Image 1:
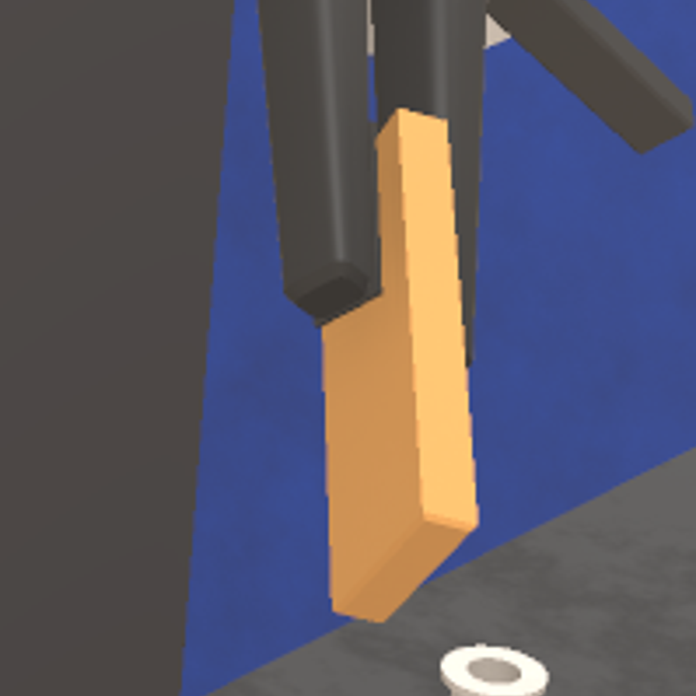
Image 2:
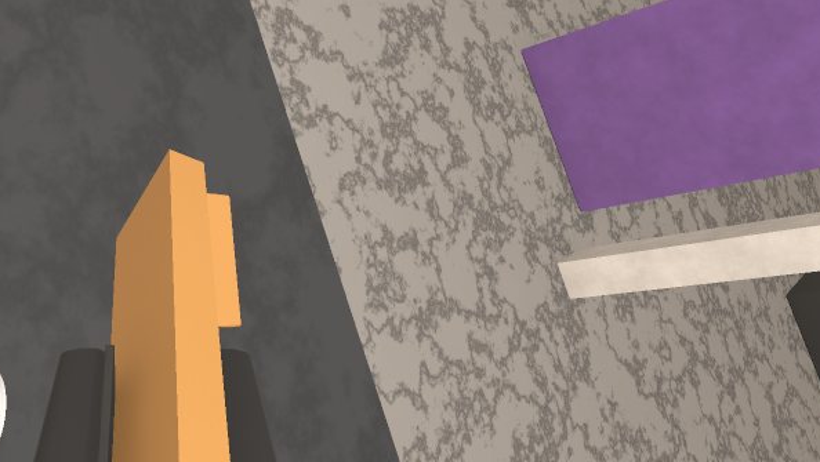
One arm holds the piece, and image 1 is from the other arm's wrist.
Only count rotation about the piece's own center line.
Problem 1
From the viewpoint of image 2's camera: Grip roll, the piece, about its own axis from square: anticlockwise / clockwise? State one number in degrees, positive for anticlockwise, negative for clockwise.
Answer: -26

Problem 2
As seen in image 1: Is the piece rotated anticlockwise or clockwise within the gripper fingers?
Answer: Anticlockwise
